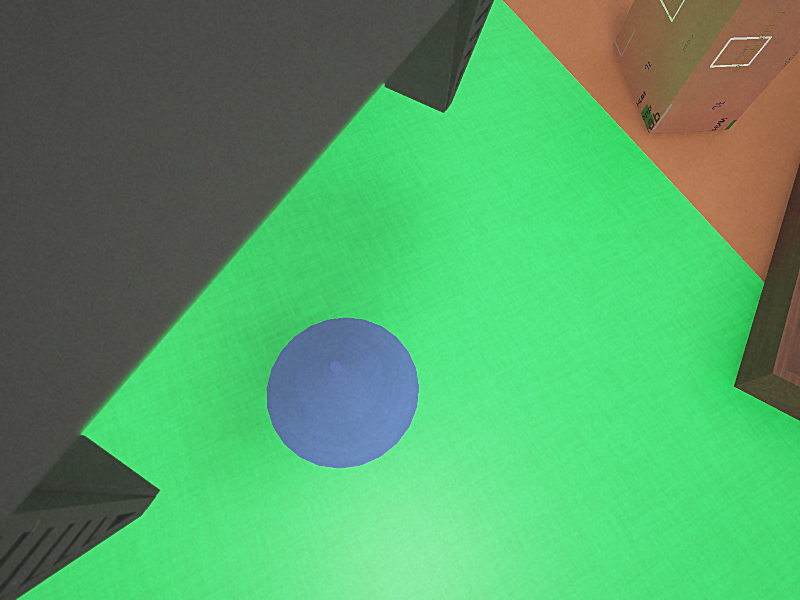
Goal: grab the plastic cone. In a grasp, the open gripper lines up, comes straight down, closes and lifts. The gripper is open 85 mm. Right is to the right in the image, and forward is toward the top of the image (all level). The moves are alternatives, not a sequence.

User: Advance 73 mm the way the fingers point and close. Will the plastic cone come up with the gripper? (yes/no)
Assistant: no

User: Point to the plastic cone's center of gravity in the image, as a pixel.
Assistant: (341, 382)

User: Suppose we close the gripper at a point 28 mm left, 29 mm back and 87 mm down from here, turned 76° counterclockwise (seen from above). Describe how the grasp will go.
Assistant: The fingers miss it, and close on air.
